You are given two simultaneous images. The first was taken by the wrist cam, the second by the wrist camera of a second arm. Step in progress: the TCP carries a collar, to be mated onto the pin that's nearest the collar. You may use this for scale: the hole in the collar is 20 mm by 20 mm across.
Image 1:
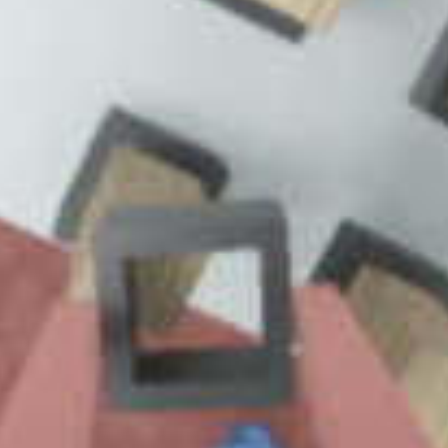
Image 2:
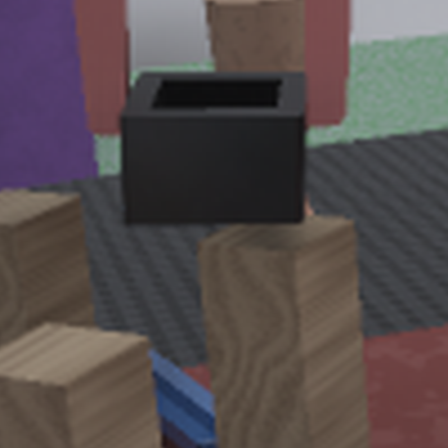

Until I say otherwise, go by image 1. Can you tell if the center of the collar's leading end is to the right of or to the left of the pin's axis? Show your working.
Leading end at (198, 288), pin at (140, 271)
Gap along the axis ≈ 5.8 mm
Pushed straight on, it lands at (196, 278)
Its miss has a component of 55.0 px to the right
Scale that way ≈ 6.01 px/mm
Offset = 55.0 / 6.01 = 9.2 mm
=> Right
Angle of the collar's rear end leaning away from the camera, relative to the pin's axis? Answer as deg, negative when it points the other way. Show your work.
If it were straight, the collar would be seen about 17° from end-on
It's seen about 15° from end-on
Its rear end leans 17 - 15 = 2° nearer to the camera, so its leading end points further from the camera
=> -2
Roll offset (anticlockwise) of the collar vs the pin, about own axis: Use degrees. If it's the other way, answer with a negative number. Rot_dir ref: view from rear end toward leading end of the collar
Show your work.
Across its leading end, its midline runs from (109, 293) to (286, 284)
Matched to the pin, that would run from (118, 249) to (276, 327)
So it's rolled about 30° anticlockwise
=> +30
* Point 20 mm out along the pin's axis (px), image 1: (140, 308)
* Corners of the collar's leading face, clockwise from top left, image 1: (102, 206), (283, 196), (289, 368), (116, 376)
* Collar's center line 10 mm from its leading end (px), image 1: (196, 305)
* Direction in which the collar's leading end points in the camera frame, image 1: [0.05, -0.34, 0.94]
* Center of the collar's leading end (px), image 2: (218, 197)
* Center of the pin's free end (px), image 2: (276, 230)
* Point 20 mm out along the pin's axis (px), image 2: (267, 110)
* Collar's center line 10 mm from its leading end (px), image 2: (218, 138)
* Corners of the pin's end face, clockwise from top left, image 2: (196, 242), (259, 210), (354, 219), (294, 252)
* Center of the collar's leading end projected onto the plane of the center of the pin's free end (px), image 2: (221, 231)
